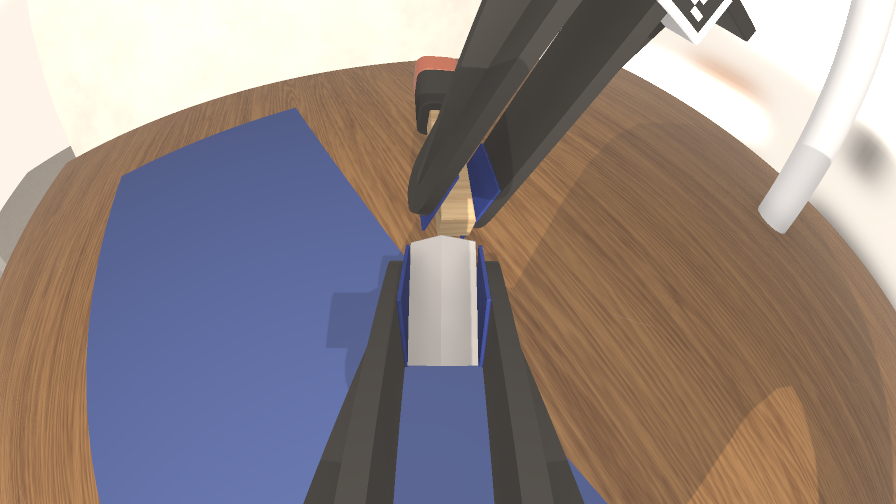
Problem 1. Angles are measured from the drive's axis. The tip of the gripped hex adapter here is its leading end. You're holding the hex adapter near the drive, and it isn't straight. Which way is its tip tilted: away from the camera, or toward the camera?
toward
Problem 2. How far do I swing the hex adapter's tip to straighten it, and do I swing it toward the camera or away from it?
4°, away from the camera
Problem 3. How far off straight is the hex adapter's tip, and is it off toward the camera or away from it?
4°, toward the camera
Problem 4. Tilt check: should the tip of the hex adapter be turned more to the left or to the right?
left
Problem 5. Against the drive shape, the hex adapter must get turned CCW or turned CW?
CCW
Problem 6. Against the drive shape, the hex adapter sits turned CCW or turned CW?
CW
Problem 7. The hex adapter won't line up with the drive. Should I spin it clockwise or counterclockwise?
Spin it 17° counterclockwise.
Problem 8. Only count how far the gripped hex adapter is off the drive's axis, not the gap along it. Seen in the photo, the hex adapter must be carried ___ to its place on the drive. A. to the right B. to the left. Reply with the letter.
A
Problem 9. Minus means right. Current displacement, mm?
4 mm
